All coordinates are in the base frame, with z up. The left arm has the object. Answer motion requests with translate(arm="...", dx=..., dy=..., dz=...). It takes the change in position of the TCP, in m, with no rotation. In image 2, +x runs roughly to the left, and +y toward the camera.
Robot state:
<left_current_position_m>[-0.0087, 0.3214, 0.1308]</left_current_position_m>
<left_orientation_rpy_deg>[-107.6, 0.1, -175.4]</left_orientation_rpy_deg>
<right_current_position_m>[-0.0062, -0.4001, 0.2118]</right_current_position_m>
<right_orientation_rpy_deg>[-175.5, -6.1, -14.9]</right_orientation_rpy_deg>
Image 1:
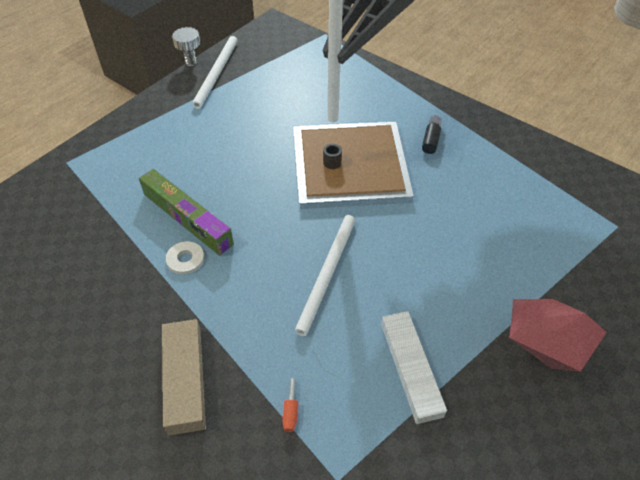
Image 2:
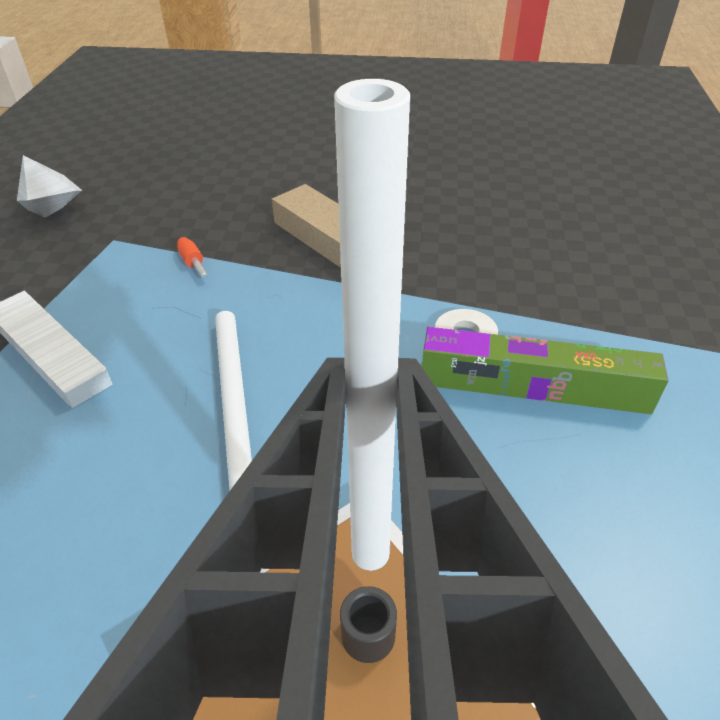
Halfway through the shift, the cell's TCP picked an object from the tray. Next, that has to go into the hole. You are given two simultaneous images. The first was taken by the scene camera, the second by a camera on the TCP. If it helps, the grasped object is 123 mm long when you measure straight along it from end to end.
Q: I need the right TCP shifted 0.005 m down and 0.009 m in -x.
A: translate(arm="right", dx=-0.0090, dy=0.0000, dz=-0.0050)
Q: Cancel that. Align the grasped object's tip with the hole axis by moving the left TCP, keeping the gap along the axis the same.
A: translate(arm="left", dx=0.0004, dy=0.0002, dz=0.0000)
